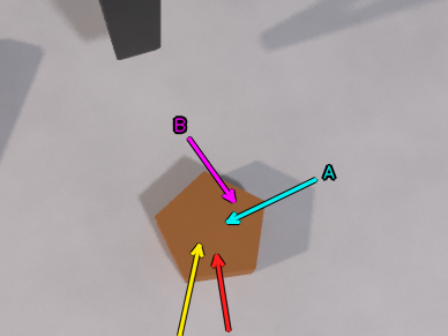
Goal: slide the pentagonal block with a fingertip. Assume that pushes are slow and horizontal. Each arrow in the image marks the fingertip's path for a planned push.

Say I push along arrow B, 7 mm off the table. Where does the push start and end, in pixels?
From [189, 138] to [233, 200]

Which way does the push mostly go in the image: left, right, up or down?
down

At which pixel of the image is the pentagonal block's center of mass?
[212, 230]

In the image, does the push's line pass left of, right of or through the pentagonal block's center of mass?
Right of it

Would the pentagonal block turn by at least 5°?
Yes
